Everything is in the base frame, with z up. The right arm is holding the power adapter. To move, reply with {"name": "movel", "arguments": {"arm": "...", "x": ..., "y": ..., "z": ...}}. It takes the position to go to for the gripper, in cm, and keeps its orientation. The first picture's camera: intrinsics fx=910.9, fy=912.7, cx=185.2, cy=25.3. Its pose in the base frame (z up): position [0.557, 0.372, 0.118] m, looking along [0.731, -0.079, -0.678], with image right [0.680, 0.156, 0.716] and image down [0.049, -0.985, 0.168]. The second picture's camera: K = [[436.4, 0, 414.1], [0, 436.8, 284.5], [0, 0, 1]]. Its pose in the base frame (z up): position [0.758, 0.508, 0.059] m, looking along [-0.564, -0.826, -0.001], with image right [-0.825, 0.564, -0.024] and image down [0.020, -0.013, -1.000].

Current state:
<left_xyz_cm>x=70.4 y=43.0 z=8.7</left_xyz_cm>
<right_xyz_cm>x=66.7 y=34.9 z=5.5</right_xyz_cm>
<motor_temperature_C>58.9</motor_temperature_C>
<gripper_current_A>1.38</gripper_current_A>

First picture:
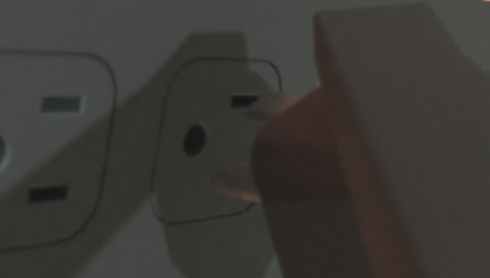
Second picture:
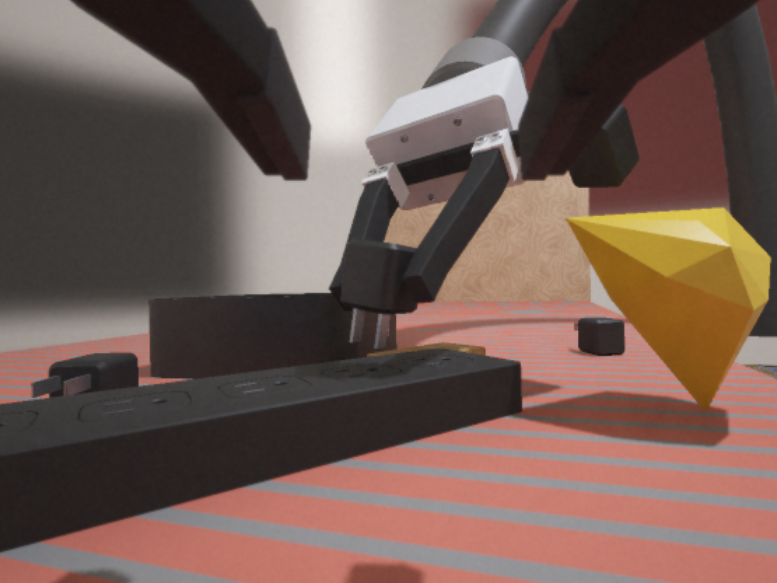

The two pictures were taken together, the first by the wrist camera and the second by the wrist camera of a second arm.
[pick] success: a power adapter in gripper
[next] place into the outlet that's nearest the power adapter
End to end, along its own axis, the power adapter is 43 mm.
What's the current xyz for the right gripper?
x=66.7 y=34.9 z=5.5
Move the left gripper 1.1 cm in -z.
{"name": "movel", "arguments": {"arm": "left", "x": 70.4, "y": 43.0, "z": 7.6}}
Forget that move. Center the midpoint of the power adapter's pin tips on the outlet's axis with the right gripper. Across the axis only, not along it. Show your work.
Now at x=66.7 y=34.9 z=5.5
Move by x=0.6 y=0.0 z=0.0
x: 66.7 + 0.6 = 67.3
y: 34.9 + 0.0 = 34.9
z: 5.5 + 0.0 = 5.5
Answer: {"name": "movel", "arguments": {"arm": "right", "x": 67.3, "y": 34.9, "z": 5.5}}
